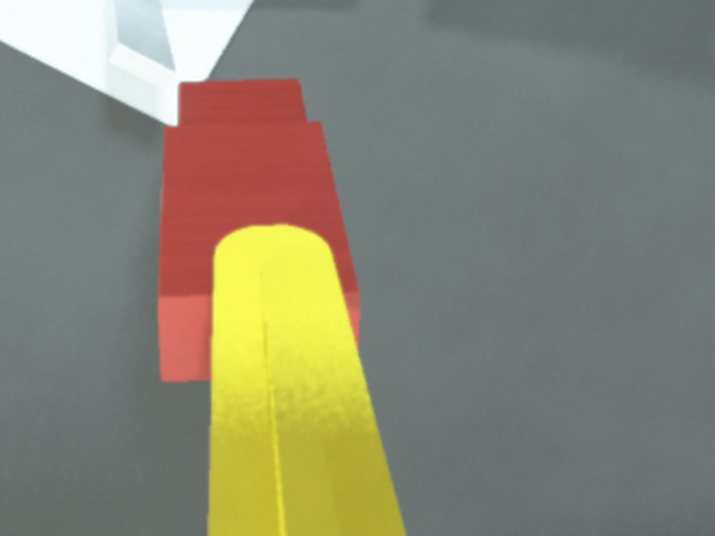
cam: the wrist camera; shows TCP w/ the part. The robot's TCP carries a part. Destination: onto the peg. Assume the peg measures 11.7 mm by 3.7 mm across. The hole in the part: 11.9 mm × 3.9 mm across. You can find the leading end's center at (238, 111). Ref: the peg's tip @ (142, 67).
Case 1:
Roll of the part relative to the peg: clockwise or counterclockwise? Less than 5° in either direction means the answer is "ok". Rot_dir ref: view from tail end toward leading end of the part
Counterclockwise
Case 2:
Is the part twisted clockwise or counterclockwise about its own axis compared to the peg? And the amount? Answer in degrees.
Counterclockwise, 31°
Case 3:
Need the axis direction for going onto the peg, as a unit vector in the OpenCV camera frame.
[-0.10, -0.32, 0.94]
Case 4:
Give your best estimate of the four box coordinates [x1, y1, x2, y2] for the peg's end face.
[108, 43, 176, 90]
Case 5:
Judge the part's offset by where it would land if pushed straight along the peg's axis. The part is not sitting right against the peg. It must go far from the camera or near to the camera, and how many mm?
Near to the camera, by 4.9 mm.
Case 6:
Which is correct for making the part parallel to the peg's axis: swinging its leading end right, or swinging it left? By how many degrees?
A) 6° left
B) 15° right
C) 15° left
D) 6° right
A
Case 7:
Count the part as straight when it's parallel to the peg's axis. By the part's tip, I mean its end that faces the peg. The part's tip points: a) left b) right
b
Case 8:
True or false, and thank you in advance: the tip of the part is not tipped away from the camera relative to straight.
True
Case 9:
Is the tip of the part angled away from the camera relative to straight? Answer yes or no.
no
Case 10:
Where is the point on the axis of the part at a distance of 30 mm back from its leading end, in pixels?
(247, 204)
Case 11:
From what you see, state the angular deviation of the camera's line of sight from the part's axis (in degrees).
26°
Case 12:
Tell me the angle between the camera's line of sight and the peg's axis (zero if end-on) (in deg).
18°
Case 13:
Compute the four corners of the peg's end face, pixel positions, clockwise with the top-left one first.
(118, 43), (176, 73), (166, 90), (108, 61)
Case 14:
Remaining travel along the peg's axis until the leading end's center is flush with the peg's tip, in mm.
19.5 mm
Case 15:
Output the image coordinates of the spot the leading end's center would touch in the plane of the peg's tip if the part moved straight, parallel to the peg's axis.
(225, 73)
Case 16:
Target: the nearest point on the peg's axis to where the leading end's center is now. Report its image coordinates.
(148, 104)
